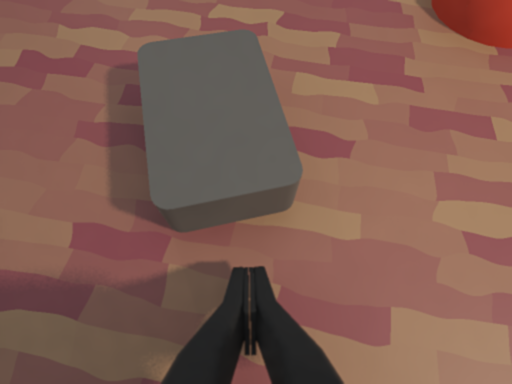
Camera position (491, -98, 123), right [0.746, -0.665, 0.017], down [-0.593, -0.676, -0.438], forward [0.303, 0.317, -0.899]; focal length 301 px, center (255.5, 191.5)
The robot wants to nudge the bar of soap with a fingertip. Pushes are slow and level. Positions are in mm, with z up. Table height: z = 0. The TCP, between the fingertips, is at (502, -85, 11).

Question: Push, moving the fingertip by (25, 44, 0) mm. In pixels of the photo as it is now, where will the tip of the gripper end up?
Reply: (226, 166)

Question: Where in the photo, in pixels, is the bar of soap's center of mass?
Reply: (214, 124)

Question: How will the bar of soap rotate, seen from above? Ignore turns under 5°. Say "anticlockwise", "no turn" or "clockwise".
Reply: no turn
